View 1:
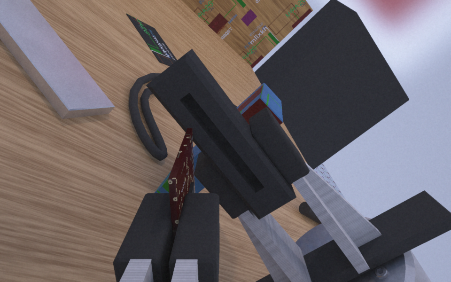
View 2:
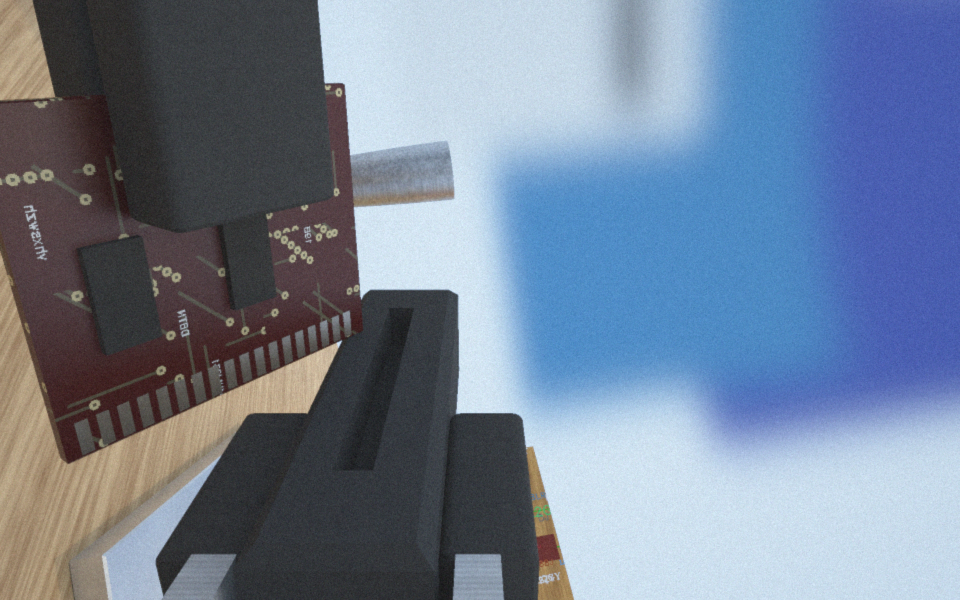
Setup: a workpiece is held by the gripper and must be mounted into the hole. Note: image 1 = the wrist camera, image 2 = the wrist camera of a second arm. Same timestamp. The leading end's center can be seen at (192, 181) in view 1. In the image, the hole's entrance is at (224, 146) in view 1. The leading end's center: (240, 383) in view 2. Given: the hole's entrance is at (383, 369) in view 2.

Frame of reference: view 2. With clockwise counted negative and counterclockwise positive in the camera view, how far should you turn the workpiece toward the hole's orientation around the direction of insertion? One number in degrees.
+37°

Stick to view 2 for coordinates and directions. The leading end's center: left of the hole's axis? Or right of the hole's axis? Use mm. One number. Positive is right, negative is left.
-17.0
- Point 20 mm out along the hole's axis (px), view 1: (223, 175)
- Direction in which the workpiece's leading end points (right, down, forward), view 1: [0.01, -0.37, 0.93]
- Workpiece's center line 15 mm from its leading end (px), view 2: (221, 265)
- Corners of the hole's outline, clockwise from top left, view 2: (389, 307), (414, 307), (373, 470), (332, 470)
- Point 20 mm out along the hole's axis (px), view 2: (373, 213)
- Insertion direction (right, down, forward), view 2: [0.00, 0.93, 0.37]
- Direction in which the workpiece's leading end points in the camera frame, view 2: [0.00, 0.93, 0.37]
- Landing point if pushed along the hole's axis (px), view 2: (240, 385)
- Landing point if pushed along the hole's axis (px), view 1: (192, 181)
